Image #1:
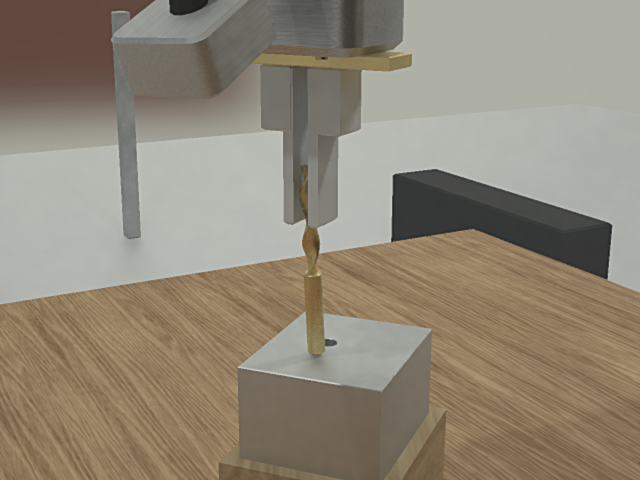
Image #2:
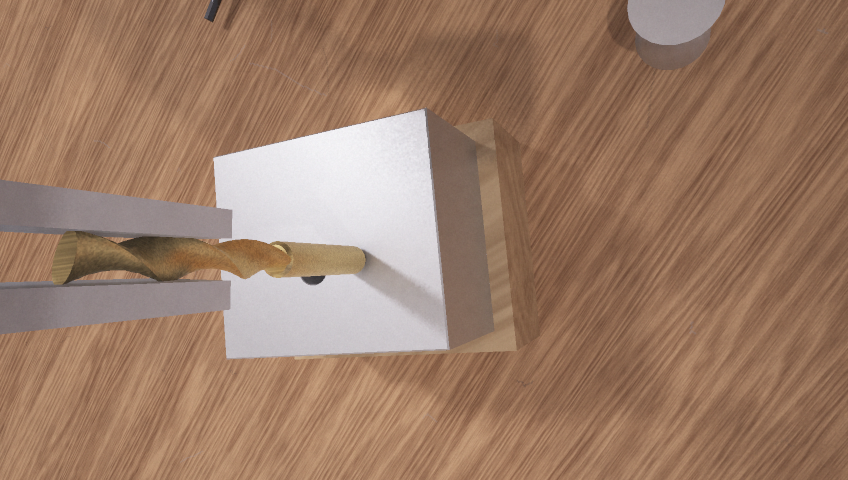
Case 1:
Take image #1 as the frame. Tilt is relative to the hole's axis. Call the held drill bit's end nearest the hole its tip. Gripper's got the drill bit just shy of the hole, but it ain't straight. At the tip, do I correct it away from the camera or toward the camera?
Toward
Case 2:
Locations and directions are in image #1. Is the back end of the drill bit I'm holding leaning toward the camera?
Yes.
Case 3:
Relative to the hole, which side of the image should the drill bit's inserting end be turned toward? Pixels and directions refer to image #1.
Left
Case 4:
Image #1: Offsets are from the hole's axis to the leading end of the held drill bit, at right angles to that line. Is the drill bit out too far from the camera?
No
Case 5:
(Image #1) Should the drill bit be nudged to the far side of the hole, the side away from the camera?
Yes
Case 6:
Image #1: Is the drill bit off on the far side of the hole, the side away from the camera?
No
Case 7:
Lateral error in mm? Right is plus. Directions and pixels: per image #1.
-5.1 mm
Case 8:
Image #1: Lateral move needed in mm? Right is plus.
5.1 mm
